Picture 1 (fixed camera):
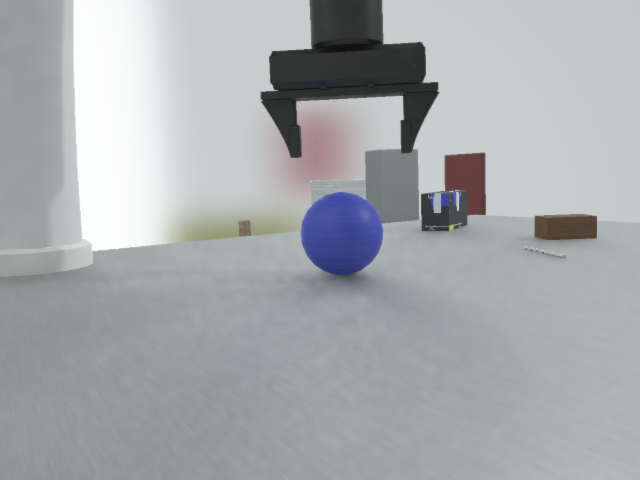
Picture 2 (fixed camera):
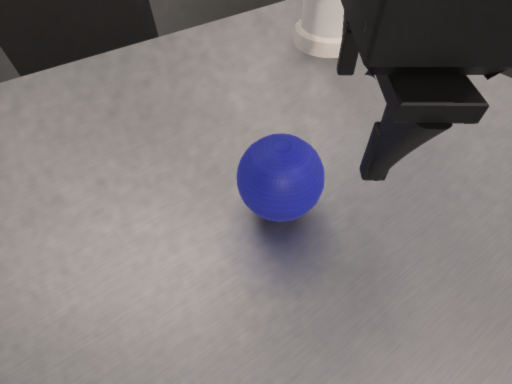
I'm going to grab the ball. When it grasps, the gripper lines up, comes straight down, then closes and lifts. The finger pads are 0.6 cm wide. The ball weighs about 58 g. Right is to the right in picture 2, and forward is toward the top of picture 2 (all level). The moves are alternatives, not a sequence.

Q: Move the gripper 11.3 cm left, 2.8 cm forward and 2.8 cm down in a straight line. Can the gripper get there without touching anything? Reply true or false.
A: true

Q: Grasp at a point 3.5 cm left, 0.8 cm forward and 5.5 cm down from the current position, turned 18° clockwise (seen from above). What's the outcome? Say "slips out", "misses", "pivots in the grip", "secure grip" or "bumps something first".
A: secure grip

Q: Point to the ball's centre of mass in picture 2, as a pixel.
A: (280, 177)

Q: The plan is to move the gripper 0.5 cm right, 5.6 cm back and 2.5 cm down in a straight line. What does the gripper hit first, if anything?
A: Nothing
